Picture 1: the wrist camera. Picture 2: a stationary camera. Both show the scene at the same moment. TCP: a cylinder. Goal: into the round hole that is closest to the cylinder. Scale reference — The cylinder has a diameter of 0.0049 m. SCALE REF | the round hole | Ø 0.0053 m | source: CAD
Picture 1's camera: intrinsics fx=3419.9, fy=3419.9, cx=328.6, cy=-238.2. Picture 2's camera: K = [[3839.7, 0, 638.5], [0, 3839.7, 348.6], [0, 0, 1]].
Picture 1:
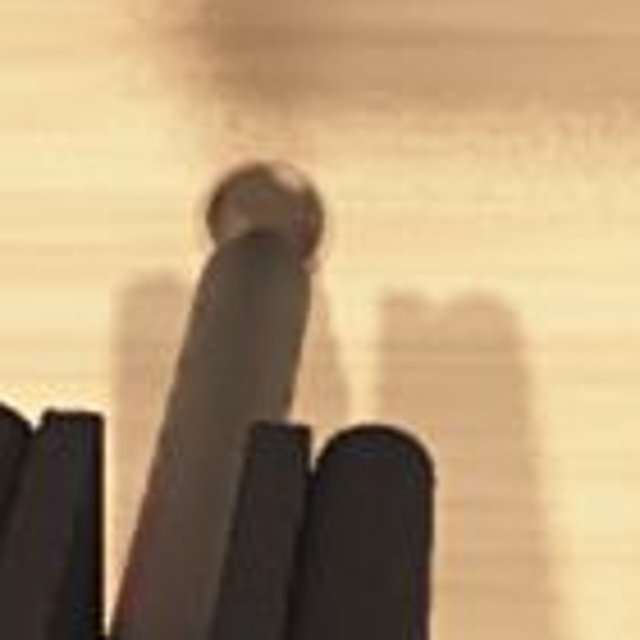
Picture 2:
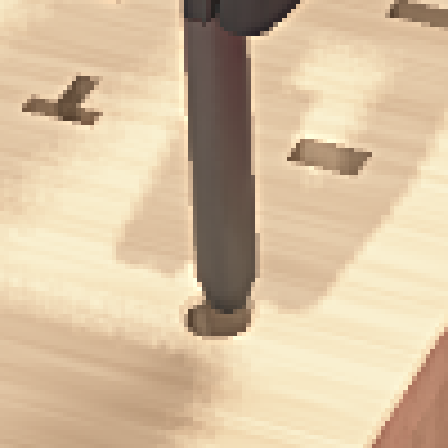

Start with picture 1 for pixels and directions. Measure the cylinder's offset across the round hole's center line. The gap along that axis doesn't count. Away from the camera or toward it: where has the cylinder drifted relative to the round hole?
Away from it
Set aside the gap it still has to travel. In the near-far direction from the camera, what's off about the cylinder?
It's too far from the camera.
